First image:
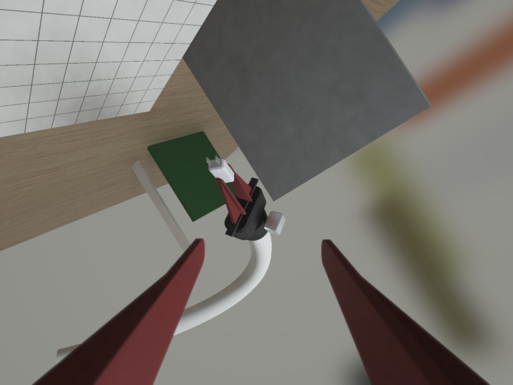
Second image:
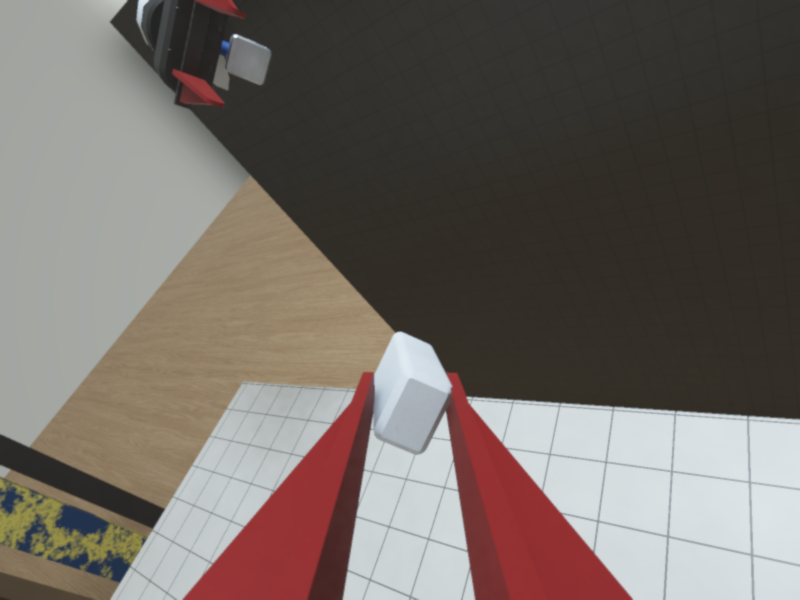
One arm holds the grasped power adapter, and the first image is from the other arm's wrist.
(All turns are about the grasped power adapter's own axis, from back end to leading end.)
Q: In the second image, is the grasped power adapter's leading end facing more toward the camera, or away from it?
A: away

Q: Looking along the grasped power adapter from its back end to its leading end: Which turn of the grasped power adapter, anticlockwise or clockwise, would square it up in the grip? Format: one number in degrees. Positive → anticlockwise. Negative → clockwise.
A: 25

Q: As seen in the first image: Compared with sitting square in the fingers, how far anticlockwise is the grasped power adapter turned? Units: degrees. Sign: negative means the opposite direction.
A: 25

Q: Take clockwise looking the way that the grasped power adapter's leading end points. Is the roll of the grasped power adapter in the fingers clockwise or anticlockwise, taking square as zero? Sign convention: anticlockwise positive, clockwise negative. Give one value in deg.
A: -25

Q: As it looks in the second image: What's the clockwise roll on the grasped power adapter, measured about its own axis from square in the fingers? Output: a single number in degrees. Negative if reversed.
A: 25
